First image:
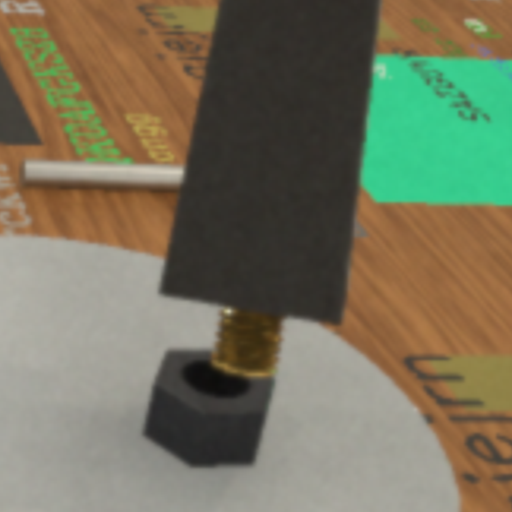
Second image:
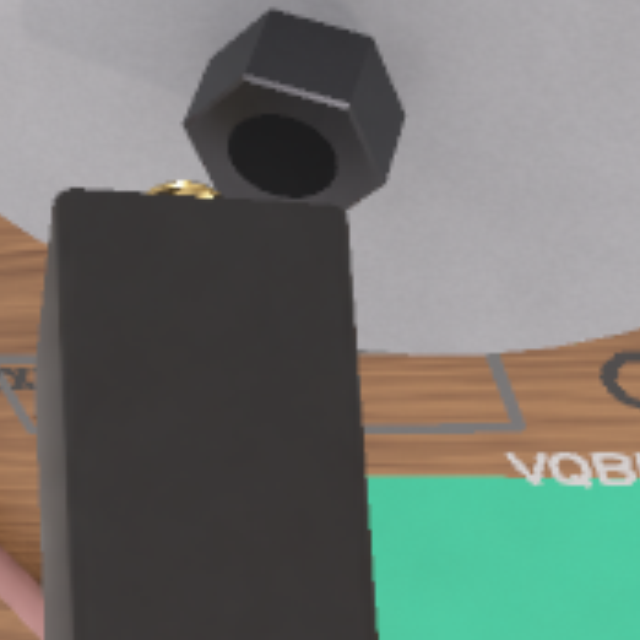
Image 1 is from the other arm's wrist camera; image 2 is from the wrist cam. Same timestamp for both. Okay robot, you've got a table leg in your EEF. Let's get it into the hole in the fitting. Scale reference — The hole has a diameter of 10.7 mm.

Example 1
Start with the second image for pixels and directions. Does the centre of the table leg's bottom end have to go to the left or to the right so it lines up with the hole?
right

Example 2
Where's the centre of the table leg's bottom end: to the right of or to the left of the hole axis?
left

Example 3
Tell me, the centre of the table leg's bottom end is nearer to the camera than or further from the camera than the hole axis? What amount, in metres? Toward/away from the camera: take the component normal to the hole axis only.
0.0047 m further

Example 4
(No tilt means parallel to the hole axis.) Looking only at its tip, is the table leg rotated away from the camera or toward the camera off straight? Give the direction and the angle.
Away from the camera, 7.2°

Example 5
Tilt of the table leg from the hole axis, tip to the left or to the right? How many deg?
17.3° left

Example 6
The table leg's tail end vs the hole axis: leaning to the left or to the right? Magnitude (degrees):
17.3° right
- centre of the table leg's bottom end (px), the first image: (243, 368)
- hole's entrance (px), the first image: (215, 378)
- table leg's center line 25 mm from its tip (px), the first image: (271, 200)
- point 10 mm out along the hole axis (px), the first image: (228, 322)
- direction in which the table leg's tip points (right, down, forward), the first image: [-0.12, 0.98, 0.18]
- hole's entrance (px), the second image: (281, 156)
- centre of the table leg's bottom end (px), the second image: (181, 216)
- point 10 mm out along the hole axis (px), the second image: (255, 231)
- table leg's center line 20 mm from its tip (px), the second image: (190, 379)
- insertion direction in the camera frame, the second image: [0.30, -0.63, 0.72]
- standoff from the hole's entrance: 0.0074 m
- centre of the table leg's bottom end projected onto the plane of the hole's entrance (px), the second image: (202, 163)
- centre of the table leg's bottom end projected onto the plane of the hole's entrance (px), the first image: (233, 409)
